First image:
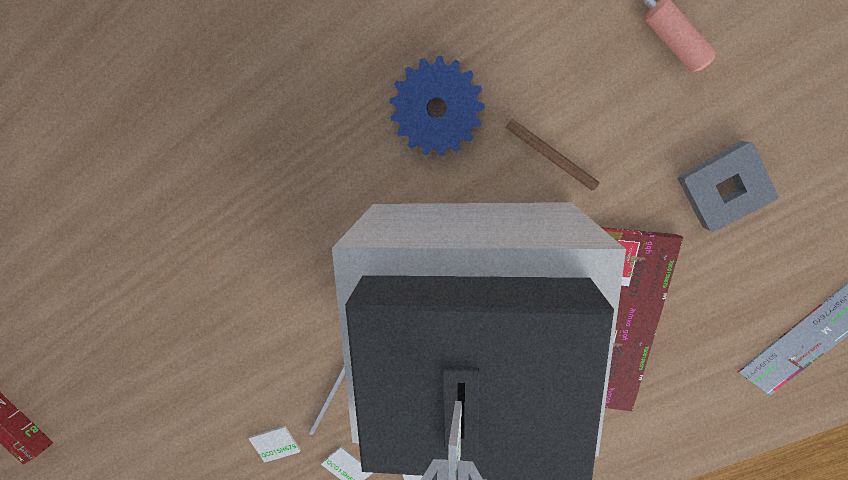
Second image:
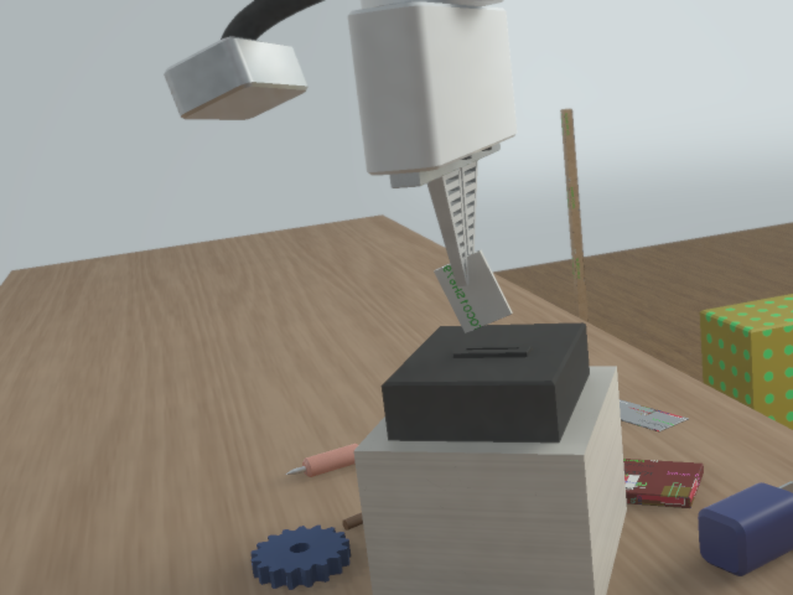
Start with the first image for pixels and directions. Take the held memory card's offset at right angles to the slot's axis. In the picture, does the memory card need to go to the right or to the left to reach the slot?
It needs to go to the right.
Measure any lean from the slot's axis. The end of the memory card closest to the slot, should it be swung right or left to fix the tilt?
It should be swung left.
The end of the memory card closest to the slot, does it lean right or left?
It leans right.
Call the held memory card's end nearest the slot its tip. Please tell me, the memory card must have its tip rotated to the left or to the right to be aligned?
To the left.
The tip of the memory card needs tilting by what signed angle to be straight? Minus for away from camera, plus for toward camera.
+21°
